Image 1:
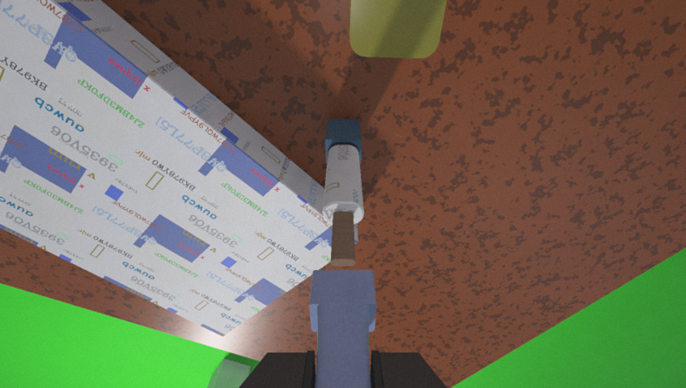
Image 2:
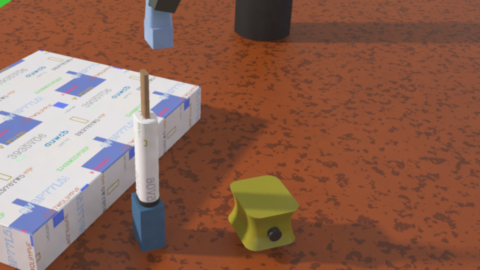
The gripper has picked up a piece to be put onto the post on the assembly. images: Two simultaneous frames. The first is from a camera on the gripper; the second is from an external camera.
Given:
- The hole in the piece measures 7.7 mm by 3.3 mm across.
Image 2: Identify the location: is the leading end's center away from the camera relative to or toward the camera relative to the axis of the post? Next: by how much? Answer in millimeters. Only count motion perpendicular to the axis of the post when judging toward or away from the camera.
Away, 2.0 mm
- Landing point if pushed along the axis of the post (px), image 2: (159, 70)
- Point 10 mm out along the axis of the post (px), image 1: (342, 290)
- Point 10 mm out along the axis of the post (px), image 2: (143, 52)
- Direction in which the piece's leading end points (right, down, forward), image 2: [-0.05, 0.87, 0.50]
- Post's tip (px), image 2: (144, 72)

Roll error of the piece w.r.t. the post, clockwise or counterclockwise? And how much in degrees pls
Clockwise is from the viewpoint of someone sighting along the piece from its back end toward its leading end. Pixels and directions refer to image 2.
0 degrees
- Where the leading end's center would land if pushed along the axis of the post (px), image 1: (343, 244)
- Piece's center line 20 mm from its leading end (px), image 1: (342, 365)
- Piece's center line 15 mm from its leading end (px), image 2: (158, 12)
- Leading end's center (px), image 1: (342, 283)
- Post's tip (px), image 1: (342, 262)
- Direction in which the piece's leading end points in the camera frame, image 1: [0.00, -0.55, 0.83]
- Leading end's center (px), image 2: (158, 43)
